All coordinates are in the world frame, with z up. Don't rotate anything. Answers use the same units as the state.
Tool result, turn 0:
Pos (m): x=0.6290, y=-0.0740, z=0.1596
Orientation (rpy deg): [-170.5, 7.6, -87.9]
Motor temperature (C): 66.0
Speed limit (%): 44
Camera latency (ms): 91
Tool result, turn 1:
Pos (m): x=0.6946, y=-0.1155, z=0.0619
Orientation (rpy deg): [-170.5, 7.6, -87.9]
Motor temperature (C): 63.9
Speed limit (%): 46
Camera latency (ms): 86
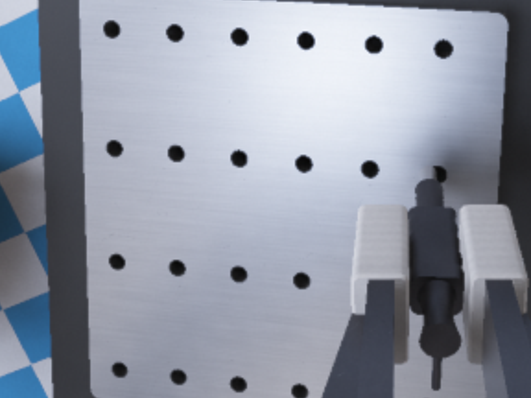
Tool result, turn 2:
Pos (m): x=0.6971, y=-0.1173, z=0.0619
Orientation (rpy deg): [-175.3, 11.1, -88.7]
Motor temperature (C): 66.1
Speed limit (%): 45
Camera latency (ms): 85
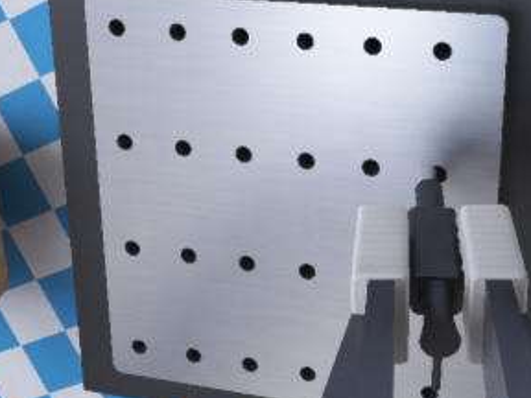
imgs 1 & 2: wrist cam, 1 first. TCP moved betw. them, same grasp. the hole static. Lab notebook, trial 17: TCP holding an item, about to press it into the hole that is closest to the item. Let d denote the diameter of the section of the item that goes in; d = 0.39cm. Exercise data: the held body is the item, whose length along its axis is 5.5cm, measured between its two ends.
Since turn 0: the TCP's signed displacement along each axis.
x=0.0681, y=-0.0433, z=-0.0977
